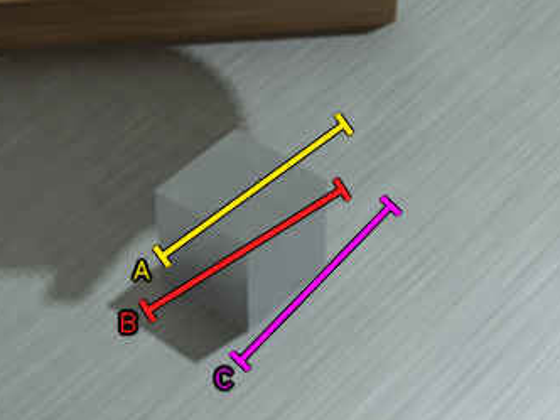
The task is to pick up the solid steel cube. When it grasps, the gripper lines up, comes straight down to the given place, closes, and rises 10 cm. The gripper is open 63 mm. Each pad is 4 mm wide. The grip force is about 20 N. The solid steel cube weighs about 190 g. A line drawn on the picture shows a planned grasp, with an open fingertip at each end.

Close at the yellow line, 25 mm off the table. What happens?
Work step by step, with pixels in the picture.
Open fingertips: (161, 256) and (344, 124)
Way in: clear.
The fingers overlap it by 4 mm from their tips.
Width at the pads: 28 mm
Once gripped, the pads press on it head-on.
Weight: about 190 g
Center of mass: (242, 229), 1 mm horizontally from the middle of where it's gripped
The pads can hold that.
Answer: It's held firmly, and lifts cleanly.
